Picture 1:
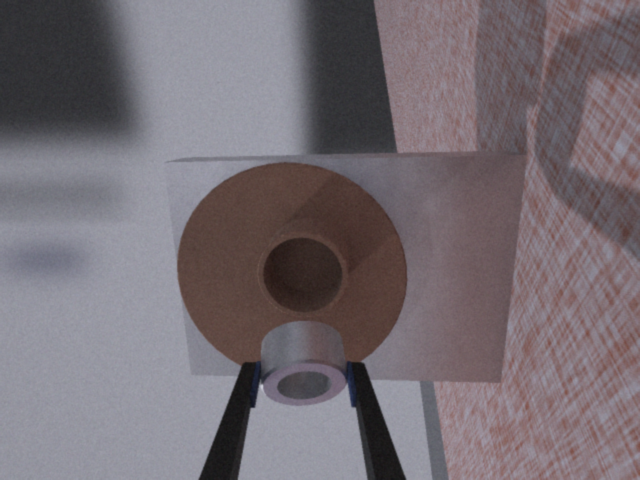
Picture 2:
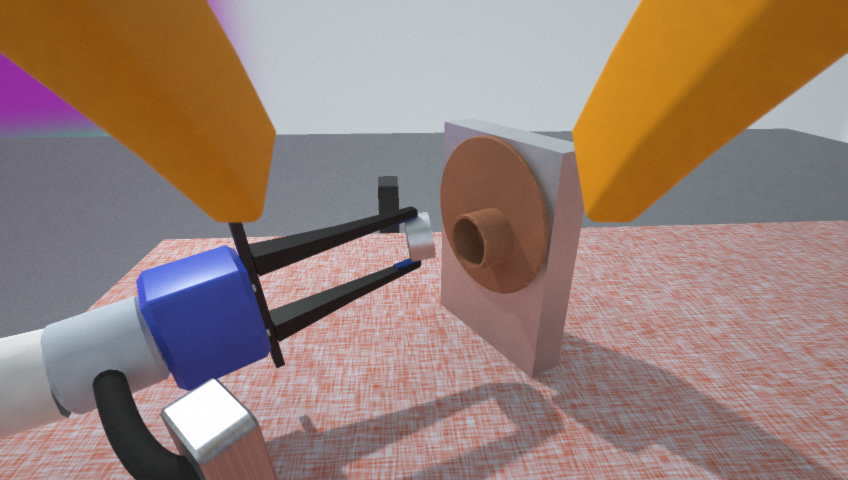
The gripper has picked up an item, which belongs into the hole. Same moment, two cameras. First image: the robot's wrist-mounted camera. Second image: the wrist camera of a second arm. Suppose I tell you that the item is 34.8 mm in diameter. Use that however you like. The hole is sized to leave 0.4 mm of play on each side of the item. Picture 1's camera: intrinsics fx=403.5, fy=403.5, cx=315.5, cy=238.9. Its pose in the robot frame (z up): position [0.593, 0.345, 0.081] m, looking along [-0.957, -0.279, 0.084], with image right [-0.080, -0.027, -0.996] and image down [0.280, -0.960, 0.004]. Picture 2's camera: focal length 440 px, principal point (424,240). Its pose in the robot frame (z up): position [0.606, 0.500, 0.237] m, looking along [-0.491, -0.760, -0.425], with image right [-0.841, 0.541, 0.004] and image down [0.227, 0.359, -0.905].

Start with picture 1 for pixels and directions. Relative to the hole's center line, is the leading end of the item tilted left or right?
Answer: left
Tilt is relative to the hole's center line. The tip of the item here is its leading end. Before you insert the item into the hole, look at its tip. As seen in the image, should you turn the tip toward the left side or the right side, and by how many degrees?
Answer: The right side, 14 degrees
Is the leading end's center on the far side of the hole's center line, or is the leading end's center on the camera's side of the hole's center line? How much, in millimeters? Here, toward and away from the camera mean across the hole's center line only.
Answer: far side, 25.5 mm
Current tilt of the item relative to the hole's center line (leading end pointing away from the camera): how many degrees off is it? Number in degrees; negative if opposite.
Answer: -23
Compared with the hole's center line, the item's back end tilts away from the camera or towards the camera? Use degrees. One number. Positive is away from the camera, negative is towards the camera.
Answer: 23
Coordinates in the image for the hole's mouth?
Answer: (302,275)
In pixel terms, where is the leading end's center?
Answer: (302,345)
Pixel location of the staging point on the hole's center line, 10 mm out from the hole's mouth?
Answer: (299,284)
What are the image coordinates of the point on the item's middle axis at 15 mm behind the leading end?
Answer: (304,377)
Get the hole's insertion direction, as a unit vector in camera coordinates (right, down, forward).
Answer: [0.08, -0.28, 0.96]
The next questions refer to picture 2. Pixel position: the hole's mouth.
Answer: (468,242)
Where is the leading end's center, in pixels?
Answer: (430,234)
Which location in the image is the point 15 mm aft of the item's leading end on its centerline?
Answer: (411,238)
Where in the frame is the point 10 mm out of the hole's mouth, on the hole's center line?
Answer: (456,246)
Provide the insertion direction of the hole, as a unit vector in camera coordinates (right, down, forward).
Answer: [0.84, -0.23, 0.49]
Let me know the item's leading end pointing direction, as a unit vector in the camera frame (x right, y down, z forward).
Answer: [0.98, -0.18, 0.05]
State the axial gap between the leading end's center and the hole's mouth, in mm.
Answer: 14.1 mm
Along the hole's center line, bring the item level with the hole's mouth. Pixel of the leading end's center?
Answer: (446,230)
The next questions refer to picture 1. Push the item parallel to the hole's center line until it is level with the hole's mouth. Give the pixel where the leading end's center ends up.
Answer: (305,329)
